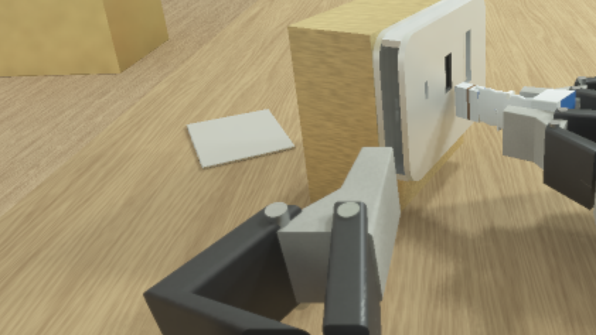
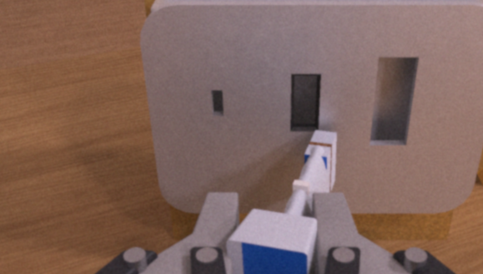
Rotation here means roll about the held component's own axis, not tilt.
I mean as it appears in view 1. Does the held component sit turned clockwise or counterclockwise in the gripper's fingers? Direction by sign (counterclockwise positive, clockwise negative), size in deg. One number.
1

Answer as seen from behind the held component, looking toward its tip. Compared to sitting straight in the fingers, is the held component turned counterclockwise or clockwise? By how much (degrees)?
counterclockwise, 1 deg
